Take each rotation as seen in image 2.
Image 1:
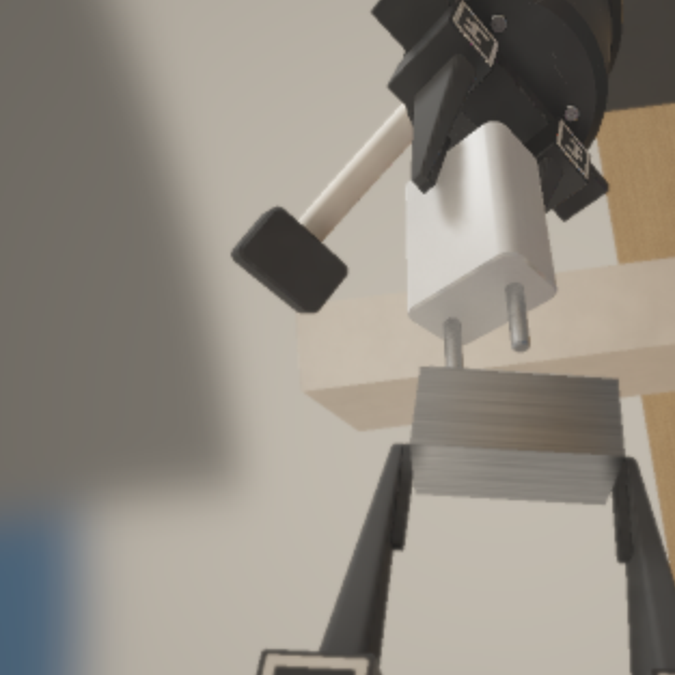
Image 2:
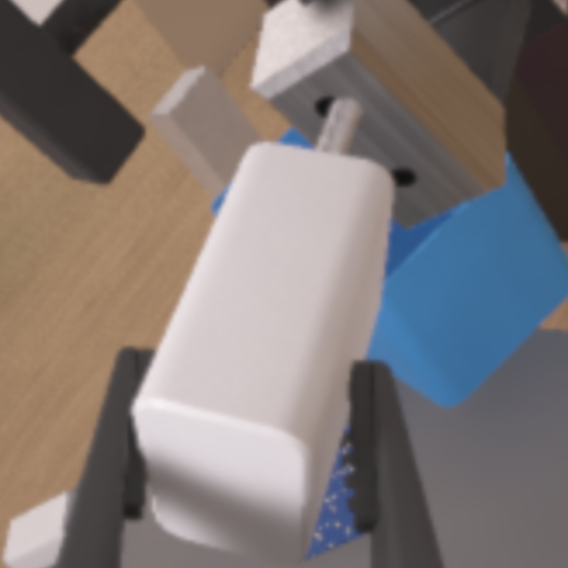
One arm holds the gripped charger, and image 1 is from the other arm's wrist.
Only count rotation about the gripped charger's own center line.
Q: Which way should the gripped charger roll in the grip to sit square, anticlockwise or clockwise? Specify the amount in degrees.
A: clockwise, 5.7°

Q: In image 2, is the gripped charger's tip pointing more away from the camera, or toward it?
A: away

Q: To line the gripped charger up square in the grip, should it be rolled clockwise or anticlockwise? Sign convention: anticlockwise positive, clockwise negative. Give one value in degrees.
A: -5.7
